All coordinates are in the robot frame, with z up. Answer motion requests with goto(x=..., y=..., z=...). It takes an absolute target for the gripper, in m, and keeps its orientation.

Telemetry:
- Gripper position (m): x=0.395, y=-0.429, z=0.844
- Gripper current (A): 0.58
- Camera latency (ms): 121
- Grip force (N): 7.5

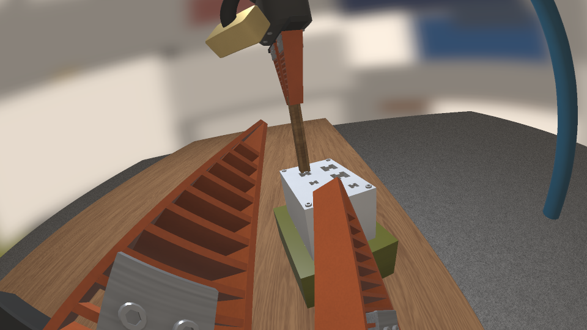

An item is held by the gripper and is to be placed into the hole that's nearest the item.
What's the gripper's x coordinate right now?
0.395
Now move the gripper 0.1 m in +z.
goto(x=0.395, y=-0.429, z=0.944)
